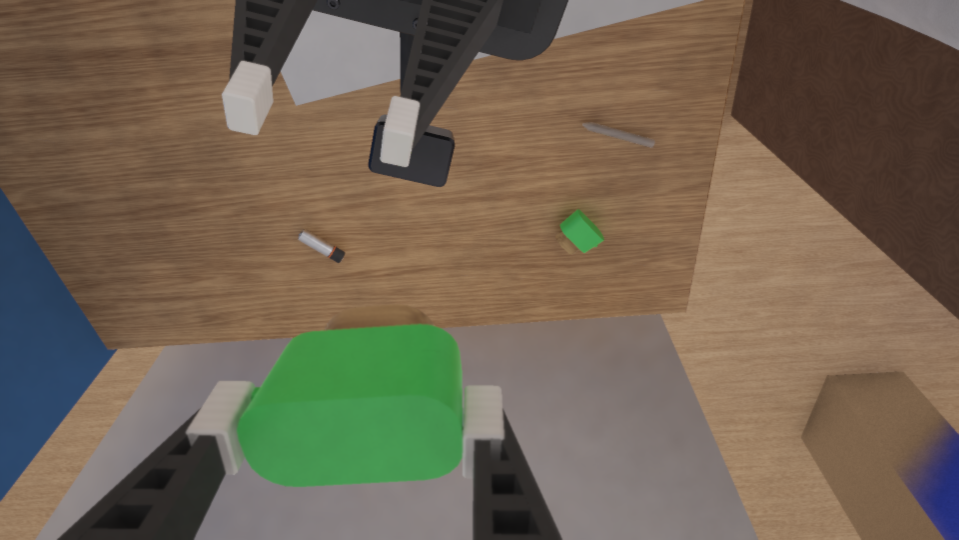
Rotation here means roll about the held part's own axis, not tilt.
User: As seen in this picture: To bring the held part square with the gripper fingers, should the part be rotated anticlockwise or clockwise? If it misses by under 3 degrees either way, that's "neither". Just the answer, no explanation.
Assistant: clockwise

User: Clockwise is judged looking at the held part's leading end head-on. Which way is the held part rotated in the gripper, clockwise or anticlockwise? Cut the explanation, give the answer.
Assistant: clockwise

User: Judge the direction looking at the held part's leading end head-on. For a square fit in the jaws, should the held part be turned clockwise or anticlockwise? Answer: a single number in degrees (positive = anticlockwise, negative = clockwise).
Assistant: 6
